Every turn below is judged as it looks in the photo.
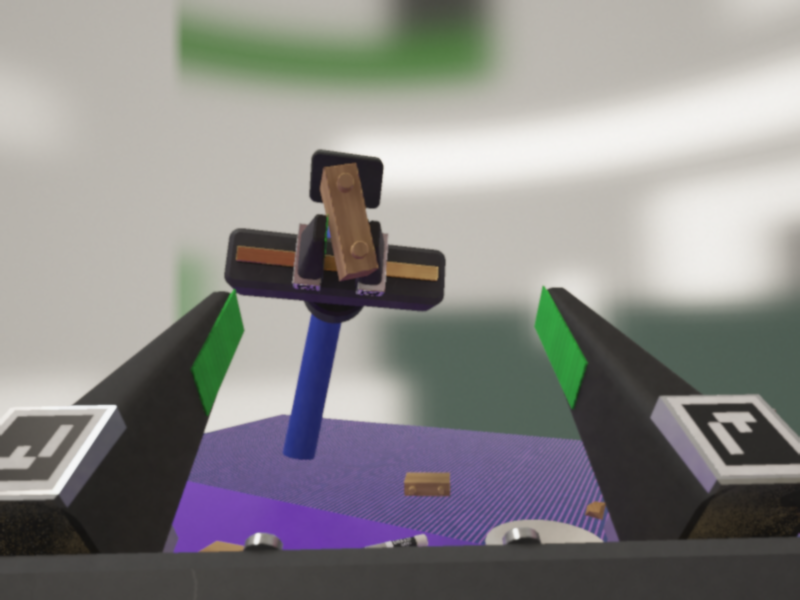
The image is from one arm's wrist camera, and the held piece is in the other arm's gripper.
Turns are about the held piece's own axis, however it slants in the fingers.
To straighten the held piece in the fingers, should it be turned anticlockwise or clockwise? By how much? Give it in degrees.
17 degrees clockwise
